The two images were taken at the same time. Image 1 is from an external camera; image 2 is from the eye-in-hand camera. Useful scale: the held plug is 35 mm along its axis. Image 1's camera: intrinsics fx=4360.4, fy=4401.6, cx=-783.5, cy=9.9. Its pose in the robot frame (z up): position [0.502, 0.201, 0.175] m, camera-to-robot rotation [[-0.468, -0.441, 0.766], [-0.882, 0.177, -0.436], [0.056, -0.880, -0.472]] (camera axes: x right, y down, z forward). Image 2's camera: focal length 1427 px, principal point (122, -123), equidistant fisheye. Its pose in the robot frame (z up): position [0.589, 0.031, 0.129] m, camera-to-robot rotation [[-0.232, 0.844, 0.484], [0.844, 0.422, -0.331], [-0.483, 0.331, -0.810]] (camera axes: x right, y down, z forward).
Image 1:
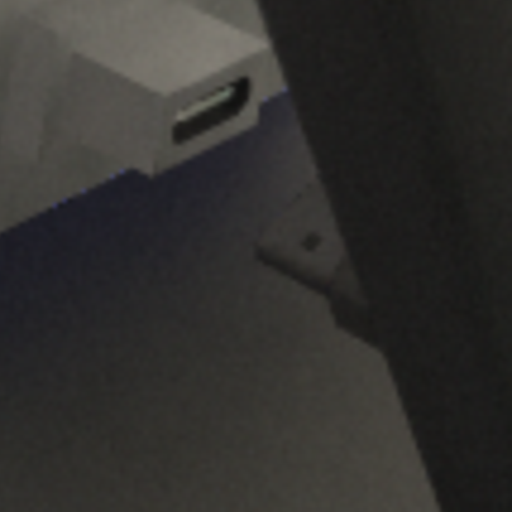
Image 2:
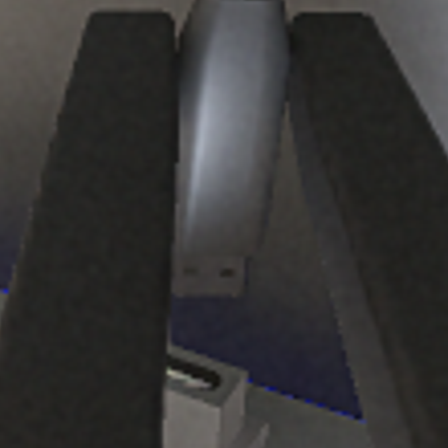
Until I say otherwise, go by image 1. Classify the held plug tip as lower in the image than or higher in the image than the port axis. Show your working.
Tip at (291, 214), port at (211, 110)
Gap along the axis ≈ 7.7 mm
Pushed straight in, it lands at (199, 167)
Its miss has a component of 56.9 px down in the image
Scale that way ≈ 14.64 px/mm
Offset = 56.9 / 14.64 = 3.9 mm
Answer: lower
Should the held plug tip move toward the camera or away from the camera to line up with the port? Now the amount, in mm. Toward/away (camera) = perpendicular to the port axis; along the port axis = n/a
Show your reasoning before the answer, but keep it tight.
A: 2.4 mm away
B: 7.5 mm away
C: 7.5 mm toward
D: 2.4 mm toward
Image 1: tip at (291, 214), port at (211, 110)
Image 2: tip at (205, 289), port at (180, 370)
Let g be the gap along the axis, d the offset away from image 1's camera, and s the offset downward in image 1
s ≈ 3.9 mm
In image 1 it looks 7.8 mm out along the axis: 0.89 g + 0.46 d = 7.8
In image 2 it looks 2.0 mm across the axis (right is positive): -0.54 d + 0.84 s = 2.0
Solving: g = 7.5 mm, d = 2.4 mm
Answer: D
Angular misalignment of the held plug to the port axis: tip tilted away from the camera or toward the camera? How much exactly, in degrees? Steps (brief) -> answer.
If it were straight, the held plug would be seen about 64° from end-on
It's seen about 61° from end-on
Its tail end leans 64 - 61 = 3° toward the camera, so its tip points away from the camera
Answer: away, 3 degrees
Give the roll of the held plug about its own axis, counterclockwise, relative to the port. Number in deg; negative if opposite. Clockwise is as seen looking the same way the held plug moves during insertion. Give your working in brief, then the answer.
Across its tip, its midline runs from (253, 254) to (329, 174)
Matched to the port, that would run from (253, 231) to (329, 196)
So it's rolled about 29° counterclockwise
Answer: +29
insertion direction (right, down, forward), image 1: [-0.67, -0.38, 0.63]
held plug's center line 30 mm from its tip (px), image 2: (237, 33)
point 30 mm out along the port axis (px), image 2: (193, 123)
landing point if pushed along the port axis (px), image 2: (201, 345)
